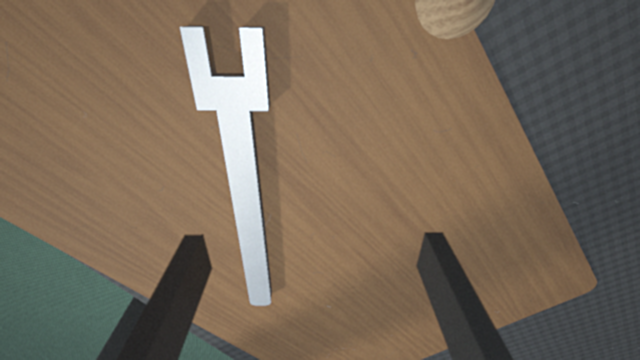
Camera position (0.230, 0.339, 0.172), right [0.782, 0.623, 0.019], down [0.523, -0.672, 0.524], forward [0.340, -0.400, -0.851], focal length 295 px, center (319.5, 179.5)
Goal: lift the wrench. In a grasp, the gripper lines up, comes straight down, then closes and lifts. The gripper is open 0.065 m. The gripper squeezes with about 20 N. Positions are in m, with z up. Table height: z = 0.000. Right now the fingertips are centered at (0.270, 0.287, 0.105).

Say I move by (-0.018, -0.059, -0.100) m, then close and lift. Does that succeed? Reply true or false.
true
